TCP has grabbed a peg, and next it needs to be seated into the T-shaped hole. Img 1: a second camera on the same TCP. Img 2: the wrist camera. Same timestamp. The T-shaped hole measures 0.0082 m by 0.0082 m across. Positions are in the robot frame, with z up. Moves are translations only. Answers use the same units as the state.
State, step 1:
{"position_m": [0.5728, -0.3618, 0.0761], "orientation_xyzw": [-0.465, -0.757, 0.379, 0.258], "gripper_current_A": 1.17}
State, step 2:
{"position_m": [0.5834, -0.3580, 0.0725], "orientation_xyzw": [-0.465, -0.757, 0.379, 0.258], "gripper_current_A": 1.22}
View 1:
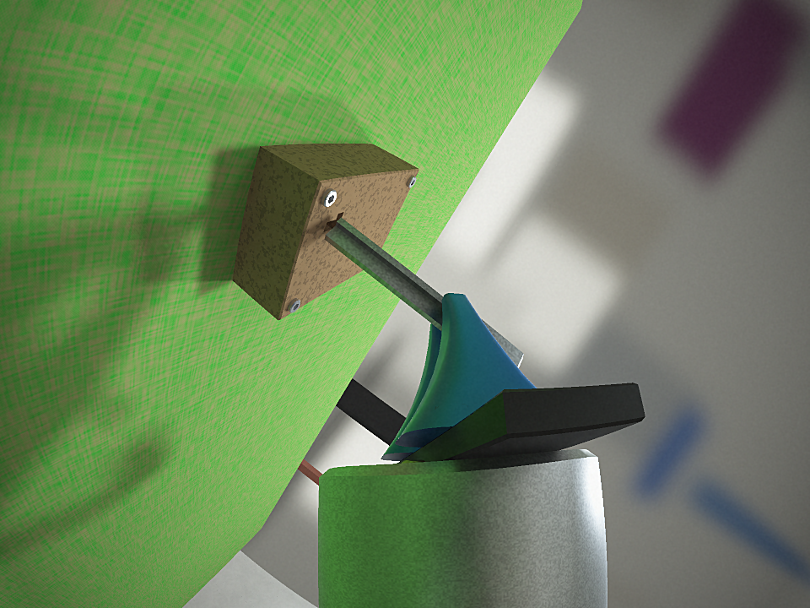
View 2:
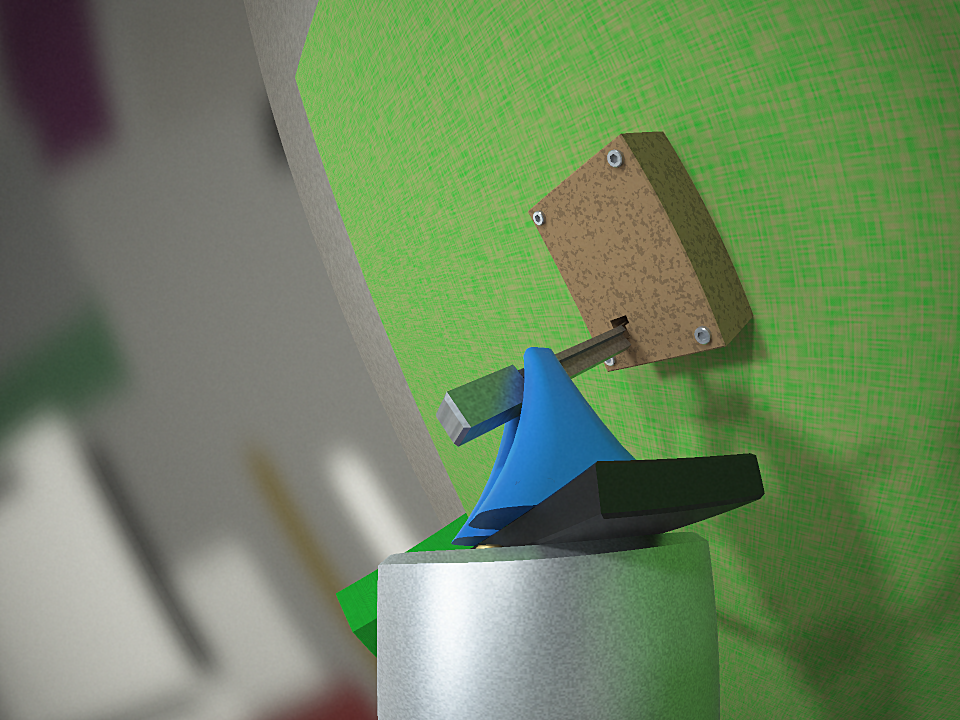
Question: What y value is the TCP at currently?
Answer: -0.3580 m
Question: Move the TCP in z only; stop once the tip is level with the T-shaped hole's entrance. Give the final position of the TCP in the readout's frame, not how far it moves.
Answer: [0.5834, -0.3580, 0.0702]
